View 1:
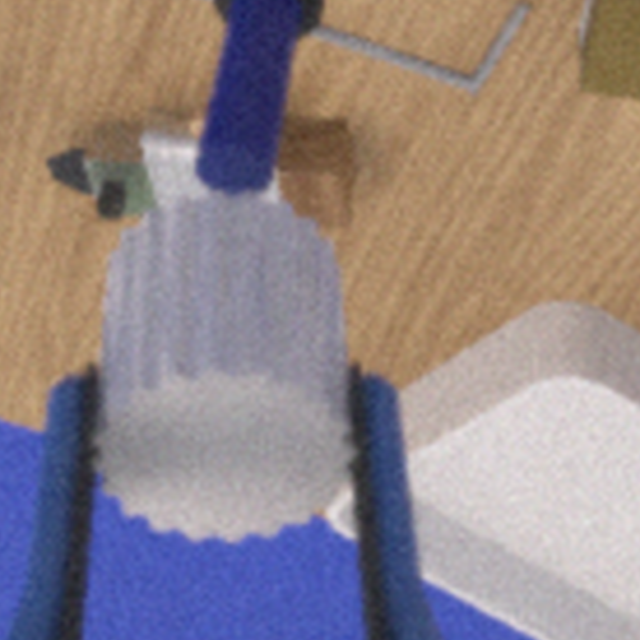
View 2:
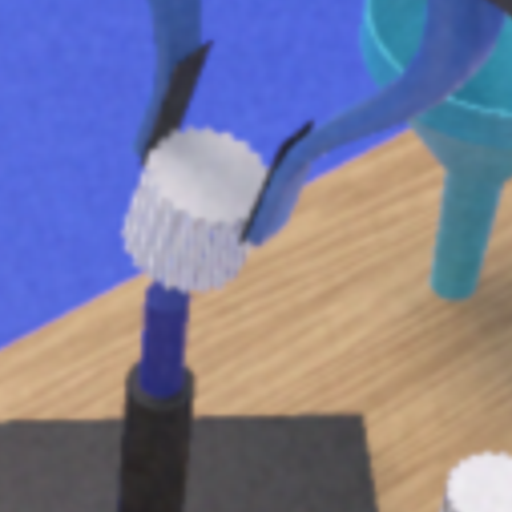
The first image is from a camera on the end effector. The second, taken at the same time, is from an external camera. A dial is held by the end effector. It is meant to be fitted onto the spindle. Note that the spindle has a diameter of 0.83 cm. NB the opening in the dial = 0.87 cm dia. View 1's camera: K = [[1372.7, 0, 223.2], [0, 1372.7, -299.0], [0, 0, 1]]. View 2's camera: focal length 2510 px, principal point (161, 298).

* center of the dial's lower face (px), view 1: (223, 274)
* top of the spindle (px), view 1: (233, 172)
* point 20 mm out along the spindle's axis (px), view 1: (196, 349)
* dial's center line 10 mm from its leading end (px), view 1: (223, 367)
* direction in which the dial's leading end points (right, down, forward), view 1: [0.00, -0.45, 0.89]
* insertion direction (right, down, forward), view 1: [0.17, -0.53, 0.83]
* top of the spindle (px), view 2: (167, 295)
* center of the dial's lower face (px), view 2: (183, 244)
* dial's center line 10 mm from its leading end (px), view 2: (198, 208)
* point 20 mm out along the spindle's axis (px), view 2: (173, 219)
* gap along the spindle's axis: 13 mm
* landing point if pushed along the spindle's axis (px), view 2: (179, 293)
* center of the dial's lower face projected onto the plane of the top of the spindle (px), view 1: (245, 163)
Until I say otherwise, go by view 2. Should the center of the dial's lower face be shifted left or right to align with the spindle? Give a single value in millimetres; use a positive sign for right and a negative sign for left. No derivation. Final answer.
-2
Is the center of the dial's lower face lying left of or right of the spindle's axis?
right
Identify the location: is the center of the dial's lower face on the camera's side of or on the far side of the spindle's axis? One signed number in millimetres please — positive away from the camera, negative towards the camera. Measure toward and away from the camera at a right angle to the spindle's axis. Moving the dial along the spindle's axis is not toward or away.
+1
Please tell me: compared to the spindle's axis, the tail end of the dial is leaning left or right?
right
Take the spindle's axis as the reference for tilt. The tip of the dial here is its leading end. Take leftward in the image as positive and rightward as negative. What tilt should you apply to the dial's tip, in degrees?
-11°
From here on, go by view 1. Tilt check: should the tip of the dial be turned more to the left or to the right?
right
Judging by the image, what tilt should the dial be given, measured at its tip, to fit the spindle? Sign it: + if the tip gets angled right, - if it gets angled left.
9°
